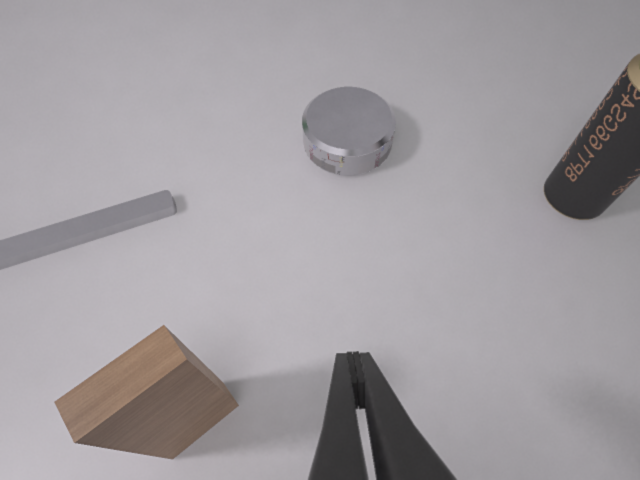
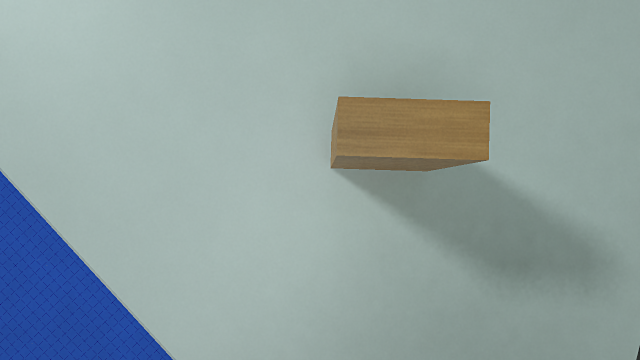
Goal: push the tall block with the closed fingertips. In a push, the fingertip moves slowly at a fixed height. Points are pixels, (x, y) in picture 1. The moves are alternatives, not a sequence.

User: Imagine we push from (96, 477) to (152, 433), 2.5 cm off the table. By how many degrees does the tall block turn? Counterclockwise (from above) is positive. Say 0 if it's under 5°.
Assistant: 0

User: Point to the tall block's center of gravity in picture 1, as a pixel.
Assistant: (169, 404)

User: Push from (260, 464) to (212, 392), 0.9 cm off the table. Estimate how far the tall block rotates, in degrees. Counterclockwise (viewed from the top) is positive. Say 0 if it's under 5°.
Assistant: 38

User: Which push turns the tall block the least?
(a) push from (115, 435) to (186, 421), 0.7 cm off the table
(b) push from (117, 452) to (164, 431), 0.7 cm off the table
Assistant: (b)
